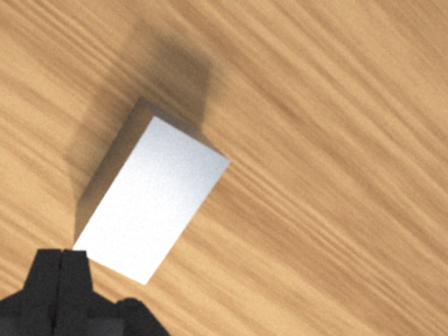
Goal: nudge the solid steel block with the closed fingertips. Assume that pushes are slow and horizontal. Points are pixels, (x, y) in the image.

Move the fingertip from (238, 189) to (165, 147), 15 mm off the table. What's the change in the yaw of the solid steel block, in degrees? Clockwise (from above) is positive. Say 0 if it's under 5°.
-45
